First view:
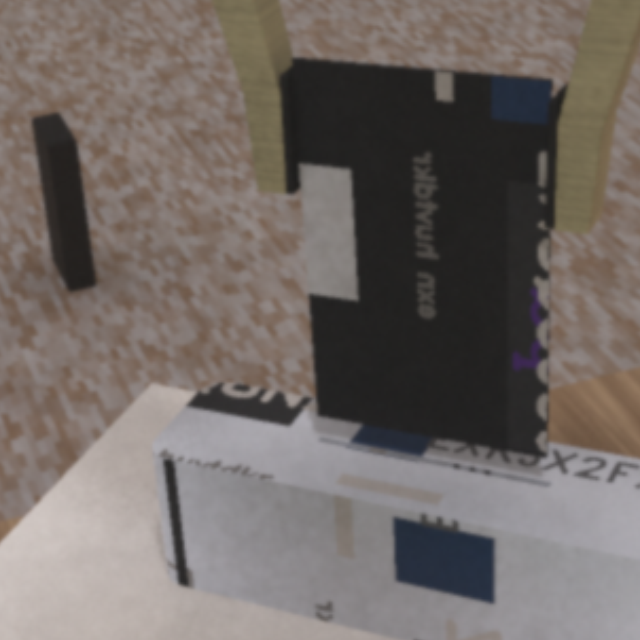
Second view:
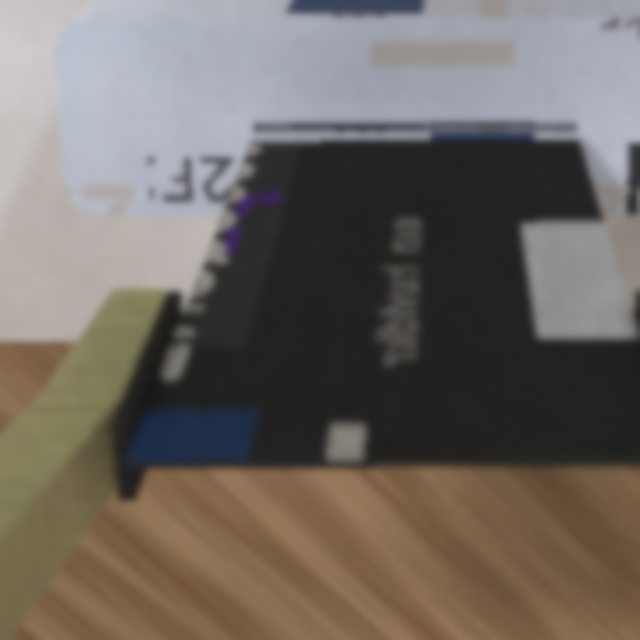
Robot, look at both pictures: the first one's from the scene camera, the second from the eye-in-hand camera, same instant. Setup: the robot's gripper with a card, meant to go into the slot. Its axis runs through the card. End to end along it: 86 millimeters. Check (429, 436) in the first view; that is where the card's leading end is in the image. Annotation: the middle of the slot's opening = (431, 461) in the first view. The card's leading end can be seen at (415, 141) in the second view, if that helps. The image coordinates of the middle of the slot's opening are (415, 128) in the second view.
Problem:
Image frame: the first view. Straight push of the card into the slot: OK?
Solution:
Yes. It's lined up and straight, so guide it straight in.
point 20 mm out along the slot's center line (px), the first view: (429, 385)
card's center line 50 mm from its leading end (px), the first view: (422, 233)
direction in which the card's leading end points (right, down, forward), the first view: [0.12, 0.83, 0.55]
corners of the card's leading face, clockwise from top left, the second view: (259, 139), (571, 138), (571, 143), (259, 144)
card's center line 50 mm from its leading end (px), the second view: (409, 288)
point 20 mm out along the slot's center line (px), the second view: (412, 174)
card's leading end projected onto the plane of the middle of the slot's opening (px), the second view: (416, 126)
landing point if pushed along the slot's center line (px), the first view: (429, 461)
